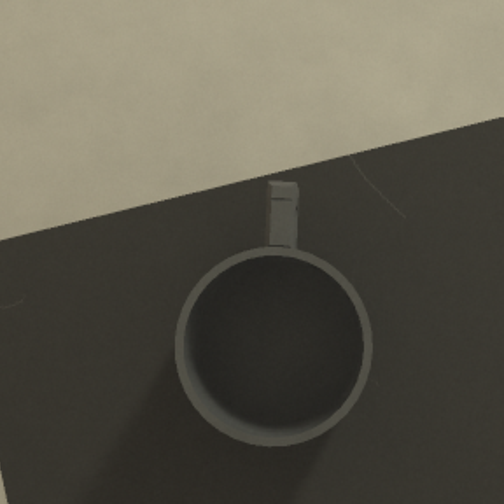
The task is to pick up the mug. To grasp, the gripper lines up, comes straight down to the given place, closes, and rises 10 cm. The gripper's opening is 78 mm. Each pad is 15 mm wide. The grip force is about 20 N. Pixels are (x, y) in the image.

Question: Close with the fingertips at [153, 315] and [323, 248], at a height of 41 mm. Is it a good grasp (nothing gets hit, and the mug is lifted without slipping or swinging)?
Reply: Yes
